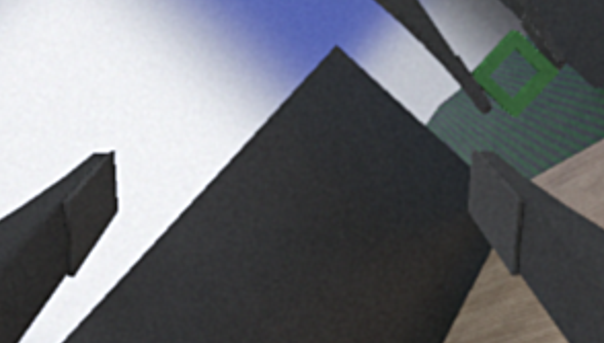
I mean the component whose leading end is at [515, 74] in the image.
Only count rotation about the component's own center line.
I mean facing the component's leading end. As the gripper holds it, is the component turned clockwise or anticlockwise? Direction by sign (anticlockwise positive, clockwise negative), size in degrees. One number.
18
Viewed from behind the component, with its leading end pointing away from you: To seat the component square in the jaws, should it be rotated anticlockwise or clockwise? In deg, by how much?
18° anticlockwise
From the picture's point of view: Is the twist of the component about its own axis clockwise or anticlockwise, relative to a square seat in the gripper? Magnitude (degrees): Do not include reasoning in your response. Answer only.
18° anticlockwise
